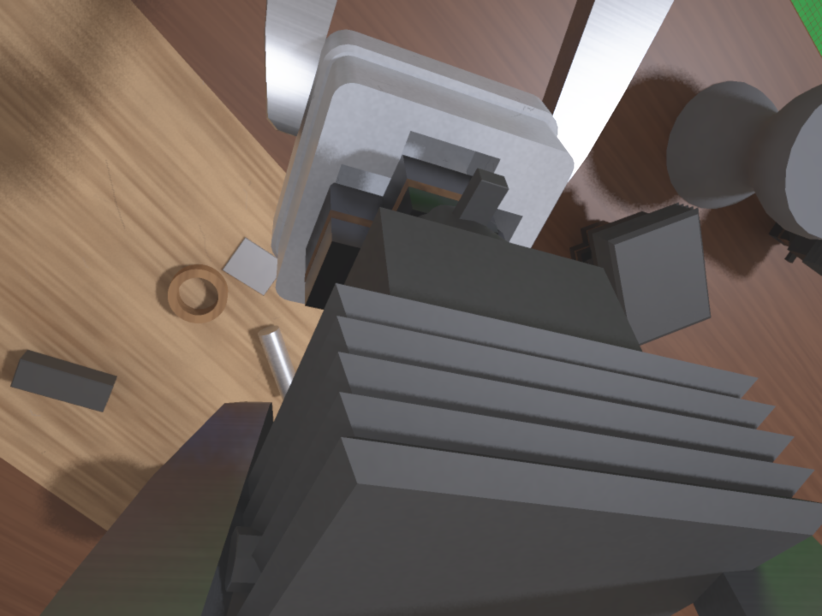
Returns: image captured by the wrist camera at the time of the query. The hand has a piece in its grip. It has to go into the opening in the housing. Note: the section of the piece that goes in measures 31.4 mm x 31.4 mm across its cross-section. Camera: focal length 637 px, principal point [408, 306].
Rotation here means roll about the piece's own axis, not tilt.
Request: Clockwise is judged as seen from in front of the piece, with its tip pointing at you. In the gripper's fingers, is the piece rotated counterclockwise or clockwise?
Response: Counterclockwise
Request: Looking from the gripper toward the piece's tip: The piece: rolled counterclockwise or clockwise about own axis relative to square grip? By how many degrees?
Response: 20.7° clockwise
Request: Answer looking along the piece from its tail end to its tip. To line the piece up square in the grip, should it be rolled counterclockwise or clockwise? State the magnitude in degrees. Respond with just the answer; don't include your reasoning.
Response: 20.7° counterclockwise
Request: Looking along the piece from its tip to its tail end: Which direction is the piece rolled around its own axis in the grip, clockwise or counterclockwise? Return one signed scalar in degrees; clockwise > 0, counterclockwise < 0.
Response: -20.7
